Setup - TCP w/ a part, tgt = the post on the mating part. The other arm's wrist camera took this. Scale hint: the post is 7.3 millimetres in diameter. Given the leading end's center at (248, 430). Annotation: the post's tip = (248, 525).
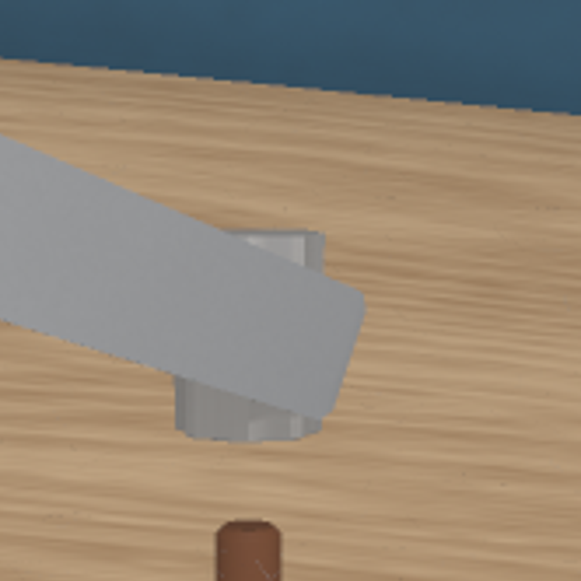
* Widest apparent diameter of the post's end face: 49 px
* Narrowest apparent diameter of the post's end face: 12 px
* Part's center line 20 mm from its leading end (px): (248, 240)
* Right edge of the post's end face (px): (273, 525)
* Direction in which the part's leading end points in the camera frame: [0.00, 0.97, 0.26]
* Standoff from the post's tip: 10.6 mm
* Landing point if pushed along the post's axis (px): (248, 525)
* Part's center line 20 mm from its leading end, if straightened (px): (248, 240)
